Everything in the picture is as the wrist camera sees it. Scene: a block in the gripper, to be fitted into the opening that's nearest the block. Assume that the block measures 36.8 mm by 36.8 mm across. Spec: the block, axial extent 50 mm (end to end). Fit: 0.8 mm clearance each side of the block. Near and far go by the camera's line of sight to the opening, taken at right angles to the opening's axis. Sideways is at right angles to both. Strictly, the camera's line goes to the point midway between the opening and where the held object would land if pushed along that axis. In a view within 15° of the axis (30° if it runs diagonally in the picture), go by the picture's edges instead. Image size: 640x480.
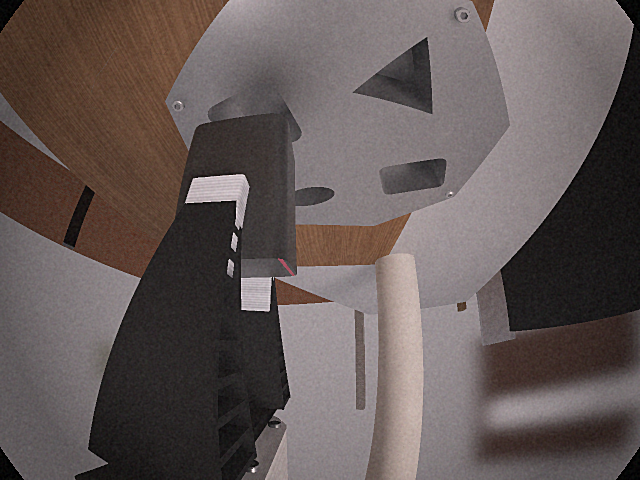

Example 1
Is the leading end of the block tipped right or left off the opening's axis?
Left
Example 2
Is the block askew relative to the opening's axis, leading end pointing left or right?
Left
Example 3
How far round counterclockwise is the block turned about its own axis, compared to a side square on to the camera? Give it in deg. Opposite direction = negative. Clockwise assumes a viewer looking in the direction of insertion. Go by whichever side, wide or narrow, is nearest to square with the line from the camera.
+19
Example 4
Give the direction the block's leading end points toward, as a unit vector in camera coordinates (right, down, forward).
[-0.05, -0.96, 0.28]
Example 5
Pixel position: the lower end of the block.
(247, 148)
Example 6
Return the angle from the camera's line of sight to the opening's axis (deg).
40 deg
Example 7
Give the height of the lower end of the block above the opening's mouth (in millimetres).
23.3 mm
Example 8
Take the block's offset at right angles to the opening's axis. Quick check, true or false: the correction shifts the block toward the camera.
False
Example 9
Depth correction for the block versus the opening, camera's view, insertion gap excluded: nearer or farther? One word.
farther
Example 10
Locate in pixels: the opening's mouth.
(254, 123)
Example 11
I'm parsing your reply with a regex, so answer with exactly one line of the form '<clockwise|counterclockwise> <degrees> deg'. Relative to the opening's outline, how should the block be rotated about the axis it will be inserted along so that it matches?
counterclockwise 20 deg
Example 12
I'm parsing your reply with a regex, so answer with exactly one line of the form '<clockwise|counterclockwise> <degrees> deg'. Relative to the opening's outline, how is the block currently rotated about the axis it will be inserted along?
clockwise 20 deg
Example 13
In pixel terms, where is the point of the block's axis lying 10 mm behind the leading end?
(245, 168)
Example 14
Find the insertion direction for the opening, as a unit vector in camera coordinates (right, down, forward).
[0.00, -0.91, 0.41]
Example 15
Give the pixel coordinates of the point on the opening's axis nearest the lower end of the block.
(245, 156)
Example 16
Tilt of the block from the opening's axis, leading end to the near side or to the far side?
Near side
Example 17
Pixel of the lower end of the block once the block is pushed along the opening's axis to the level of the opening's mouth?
(257, 115)
